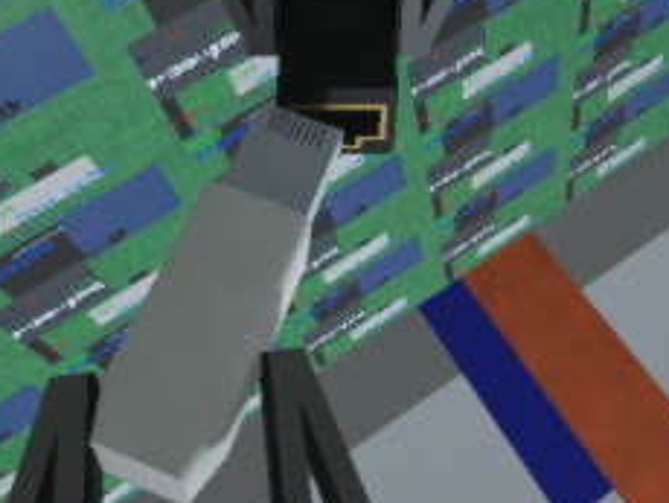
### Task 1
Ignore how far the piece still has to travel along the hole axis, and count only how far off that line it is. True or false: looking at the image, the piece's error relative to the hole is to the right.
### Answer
False
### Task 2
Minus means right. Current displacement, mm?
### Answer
5 mm
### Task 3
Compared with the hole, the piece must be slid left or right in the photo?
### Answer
Right
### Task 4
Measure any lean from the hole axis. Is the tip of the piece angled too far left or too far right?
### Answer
Too far right
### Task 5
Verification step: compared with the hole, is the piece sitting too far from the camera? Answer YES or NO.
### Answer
NO
